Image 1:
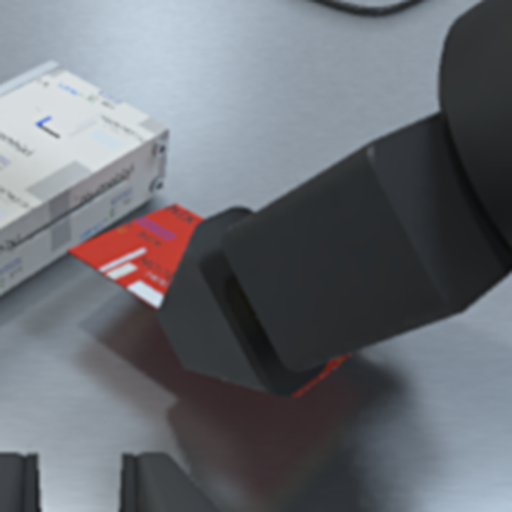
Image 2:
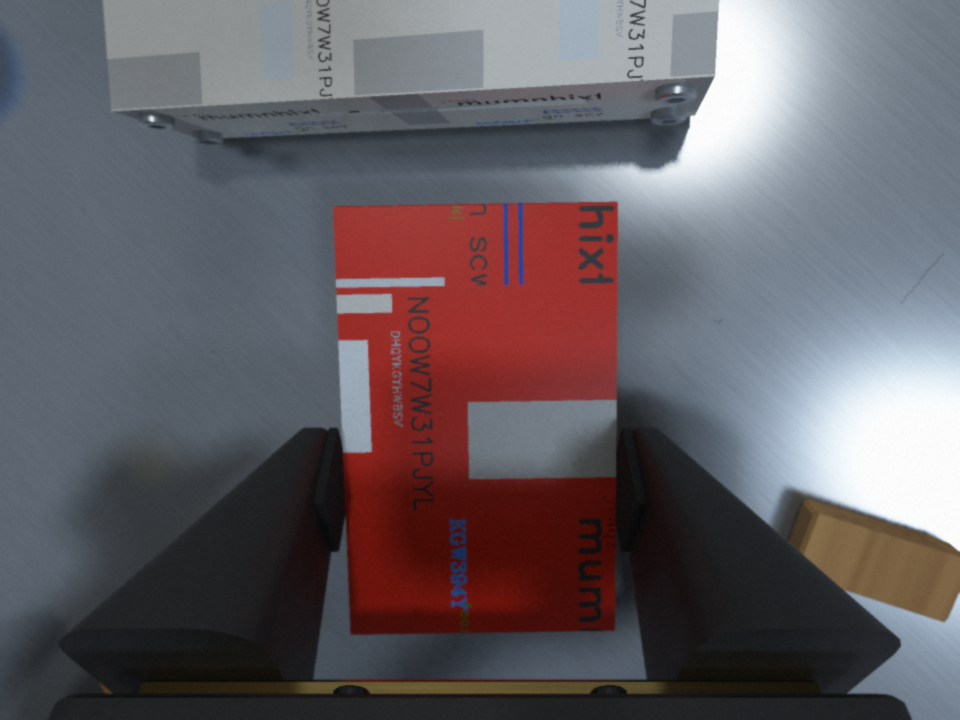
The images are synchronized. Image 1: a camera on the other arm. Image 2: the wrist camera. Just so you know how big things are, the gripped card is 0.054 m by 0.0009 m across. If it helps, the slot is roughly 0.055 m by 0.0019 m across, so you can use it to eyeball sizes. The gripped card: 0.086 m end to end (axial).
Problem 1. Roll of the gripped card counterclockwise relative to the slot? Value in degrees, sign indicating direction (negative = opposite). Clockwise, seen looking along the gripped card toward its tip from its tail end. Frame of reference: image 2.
-12

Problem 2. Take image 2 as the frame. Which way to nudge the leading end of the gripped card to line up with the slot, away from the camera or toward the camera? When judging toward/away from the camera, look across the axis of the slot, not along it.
Away

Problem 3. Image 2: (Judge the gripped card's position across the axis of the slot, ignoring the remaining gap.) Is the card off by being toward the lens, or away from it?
Toward the lens, 2.4 mm.

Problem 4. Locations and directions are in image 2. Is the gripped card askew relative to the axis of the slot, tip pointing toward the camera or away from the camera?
Away

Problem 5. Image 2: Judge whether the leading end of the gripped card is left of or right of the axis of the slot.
Right
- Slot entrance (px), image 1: x=71, y=212
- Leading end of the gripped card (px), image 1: x=123, y=225
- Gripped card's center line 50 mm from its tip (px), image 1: x=245, y=296
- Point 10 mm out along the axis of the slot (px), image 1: x=91, y=226
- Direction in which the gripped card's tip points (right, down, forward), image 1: [-0.71, -0.51, 0.49]
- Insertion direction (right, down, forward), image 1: [-0.69, -0.55, 0.47]
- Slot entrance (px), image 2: x=437, y=109
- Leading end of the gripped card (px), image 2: x=475, y=204
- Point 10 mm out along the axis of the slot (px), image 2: x=437, y=163
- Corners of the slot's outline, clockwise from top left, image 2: x=303, y=114, x=581, y=100, x=582, y=102, x=308, y=117
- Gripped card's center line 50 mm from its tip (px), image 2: x=479, y=460
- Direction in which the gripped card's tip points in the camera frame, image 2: [-0.02, -0.99, -0.11]
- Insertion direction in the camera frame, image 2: [0.00, -0.99, -0.14]
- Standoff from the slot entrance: 17.8 mm
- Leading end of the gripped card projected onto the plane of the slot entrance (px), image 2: x=475, y=106
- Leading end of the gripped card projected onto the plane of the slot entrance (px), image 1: x=87, y=201
